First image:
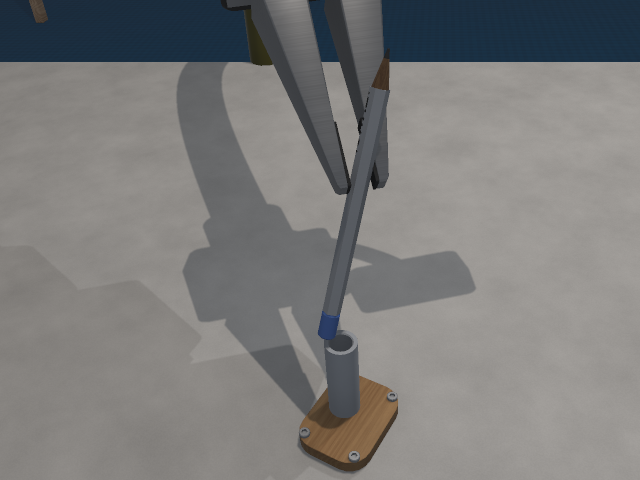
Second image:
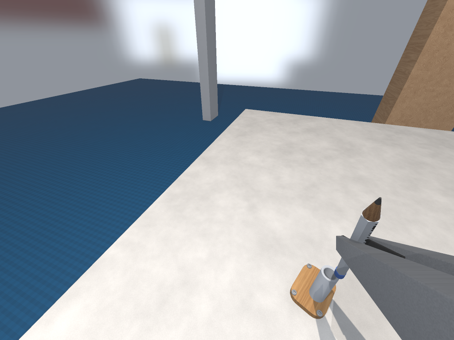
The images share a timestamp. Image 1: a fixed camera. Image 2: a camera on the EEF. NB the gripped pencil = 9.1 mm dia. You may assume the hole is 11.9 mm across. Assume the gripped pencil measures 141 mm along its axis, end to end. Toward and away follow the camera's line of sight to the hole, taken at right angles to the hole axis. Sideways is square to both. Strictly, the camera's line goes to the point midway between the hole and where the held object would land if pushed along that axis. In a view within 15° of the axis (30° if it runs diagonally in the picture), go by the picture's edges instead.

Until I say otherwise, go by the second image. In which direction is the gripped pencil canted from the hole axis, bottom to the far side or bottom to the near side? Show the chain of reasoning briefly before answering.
Bottom at (339, 274)
50 mm back along its center line: (347, 258)
If it were straight, that would be at (359, 245)
The difference has a component of 15.2 px to the near side
At about 0.86 px/mm, that's 15.2 / 0.86 = 17.7 mm
Its top leans asin(17.7 / 50) = 21° that way, so its bottom points to the far side
=> Far side
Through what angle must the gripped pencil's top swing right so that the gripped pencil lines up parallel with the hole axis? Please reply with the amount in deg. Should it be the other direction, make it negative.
+2
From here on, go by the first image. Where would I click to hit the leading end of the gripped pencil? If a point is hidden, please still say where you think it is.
(326, 336)
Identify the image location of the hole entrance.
(340, 342)
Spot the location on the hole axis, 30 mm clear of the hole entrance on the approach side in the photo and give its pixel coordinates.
(338, 297)
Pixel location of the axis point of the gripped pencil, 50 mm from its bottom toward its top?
(345, 245)
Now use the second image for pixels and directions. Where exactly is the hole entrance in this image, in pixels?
(330, 273)
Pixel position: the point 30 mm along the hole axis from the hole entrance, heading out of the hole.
(340, 257)
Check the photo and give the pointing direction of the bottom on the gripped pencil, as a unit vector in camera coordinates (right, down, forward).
[0.29, 0.65, 0.70]
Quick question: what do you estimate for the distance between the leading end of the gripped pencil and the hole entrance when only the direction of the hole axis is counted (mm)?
3.5 mm
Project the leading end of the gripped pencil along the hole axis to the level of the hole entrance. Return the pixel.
(337, 275)
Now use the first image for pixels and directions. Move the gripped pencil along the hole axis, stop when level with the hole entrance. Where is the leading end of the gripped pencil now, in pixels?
(326, 341)
